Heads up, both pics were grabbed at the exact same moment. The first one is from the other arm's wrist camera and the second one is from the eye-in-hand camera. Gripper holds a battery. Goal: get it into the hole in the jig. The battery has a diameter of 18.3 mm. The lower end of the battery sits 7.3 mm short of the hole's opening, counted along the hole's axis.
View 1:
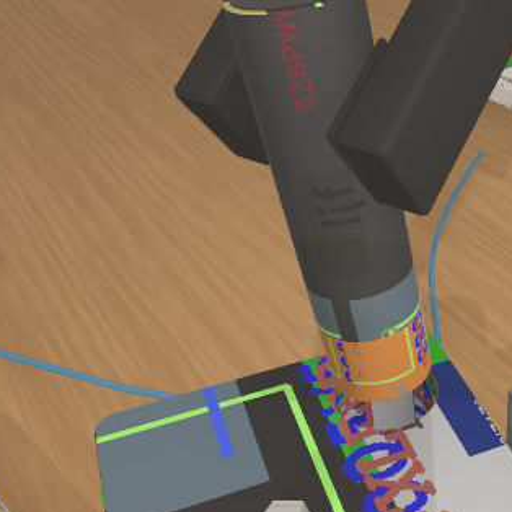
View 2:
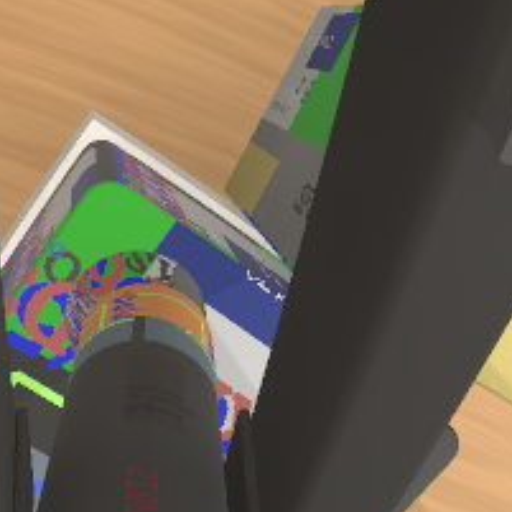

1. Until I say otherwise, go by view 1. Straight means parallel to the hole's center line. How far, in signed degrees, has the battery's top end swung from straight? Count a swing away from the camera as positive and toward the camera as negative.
+2°
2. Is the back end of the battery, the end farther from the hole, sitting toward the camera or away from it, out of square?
Away from it
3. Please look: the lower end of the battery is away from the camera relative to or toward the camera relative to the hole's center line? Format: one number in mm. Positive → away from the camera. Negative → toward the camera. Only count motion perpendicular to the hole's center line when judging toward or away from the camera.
-1.9
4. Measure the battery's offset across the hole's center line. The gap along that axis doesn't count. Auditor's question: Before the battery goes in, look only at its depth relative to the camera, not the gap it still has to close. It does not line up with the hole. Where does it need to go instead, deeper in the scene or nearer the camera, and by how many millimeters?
Deeper in the scene, 1.9 mm
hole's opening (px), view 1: (385, 391)
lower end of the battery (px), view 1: (382, 369)
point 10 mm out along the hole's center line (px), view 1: (381, 352)
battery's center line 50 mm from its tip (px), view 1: (319, 103)
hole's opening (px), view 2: (135, 318)
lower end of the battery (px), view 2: (146, 344)
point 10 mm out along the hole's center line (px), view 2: (139, 340)
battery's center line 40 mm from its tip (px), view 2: (135, 485)
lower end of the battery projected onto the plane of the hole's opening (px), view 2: (143, 328)
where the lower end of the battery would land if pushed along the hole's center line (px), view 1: (385, 398)
